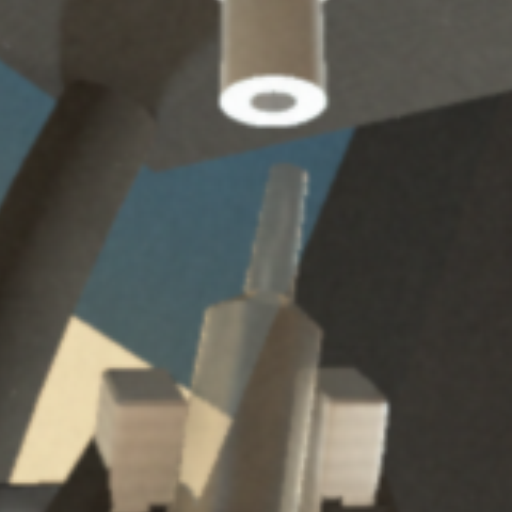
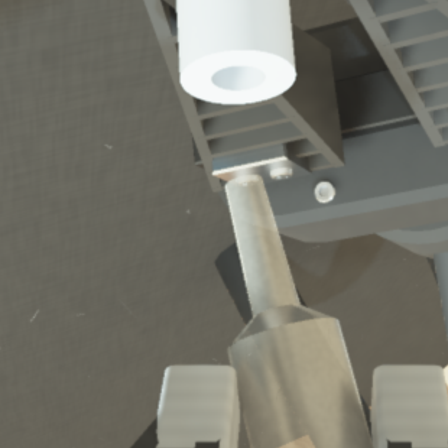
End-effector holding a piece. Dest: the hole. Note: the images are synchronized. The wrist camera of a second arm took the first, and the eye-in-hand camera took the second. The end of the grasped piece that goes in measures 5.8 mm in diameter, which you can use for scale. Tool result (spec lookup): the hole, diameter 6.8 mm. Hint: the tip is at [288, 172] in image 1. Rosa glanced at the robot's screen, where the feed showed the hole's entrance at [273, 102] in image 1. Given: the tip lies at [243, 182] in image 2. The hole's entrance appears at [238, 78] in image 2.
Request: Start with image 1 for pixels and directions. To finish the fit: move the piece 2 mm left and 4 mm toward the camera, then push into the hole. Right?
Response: No. That move goes the wrong way. Tilt the piece's tail end 9 degrees right and 4 degrees away from the camera, pivoting on its tip. Shift the piece 2 mm left and 4 mm away from the camera. Then guide it straight in.
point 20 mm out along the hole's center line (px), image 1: [273, 244]
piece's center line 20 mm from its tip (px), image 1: [263, 325]
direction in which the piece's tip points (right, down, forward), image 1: [0.16, -0.80, 0.58]
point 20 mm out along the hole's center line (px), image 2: [248, 233]
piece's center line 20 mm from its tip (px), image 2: [283, 336]
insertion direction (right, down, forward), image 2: [-0.09, -0.96, 0.27]
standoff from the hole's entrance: 12 mm
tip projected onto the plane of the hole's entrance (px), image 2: [237, 94]
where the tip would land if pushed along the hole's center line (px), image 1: [287, 88]
